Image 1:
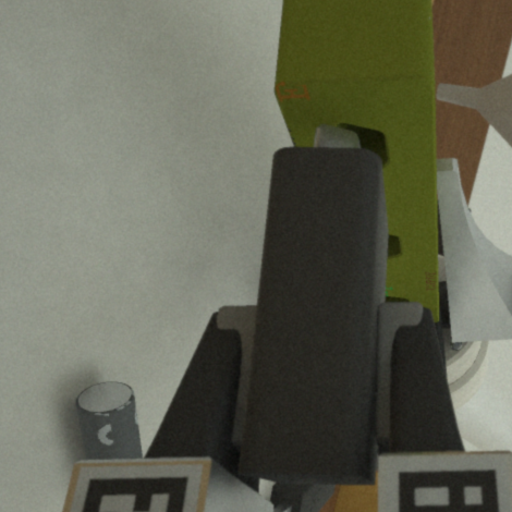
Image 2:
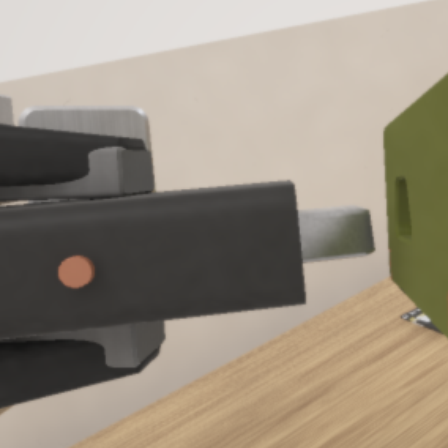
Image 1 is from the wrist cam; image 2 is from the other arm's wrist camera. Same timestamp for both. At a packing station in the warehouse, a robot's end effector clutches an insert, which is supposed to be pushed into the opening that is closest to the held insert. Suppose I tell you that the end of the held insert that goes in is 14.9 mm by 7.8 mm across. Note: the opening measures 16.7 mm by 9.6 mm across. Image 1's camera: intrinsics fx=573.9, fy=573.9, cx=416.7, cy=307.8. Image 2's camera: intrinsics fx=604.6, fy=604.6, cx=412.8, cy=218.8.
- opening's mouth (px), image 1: (363, 150)
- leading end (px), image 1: (341, 145)
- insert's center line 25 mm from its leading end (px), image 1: (332, 262)
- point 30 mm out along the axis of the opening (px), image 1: (361, 279)
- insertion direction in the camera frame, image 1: [-0.02, -0.92, 0.39]
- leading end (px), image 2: (367, 227)
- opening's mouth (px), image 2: (401, 209)
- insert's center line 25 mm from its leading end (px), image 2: (217, 243)
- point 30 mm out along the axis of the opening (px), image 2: (208, 219)
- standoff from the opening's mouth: 4.9 mm
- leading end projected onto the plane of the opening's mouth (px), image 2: (395, 226)
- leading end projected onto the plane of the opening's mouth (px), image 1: (342, 125)

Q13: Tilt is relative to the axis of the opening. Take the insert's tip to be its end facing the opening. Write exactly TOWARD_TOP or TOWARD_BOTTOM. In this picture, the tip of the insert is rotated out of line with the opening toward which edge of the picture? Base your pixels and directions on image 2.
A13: TOWARD_TOP

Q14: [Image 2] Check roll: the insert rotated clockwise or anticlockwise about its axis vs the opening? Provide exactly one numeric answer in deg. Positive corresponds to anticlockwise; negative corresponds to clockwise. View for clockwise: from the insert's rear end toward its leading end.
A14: -3

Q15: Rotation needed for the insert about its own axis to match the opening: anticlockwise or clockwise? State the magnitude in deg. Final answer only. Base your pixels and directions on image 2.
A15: 3 degrees anticlockwise

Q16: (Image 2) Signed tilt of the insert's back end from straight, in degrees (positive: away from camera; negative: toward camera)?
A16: -3°

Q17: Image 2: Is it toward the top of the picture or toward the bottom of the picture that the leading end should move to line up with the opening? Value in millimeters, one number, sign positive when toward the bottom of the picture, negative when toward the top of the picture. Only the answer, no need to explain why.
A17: -2.8

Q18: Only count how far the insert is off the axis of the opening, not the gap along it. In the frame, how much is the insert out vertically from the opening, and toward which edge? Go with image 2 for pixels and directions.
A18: 2.8 mm, toward the bottom edge

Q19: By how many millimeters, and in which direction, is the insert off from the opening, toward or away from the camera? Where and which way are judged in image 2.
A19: 8.3 mm away from the camera

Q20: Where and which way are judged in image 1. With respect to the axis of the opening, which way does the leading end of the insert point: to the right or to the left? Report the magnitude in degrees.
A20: 2 degrees right
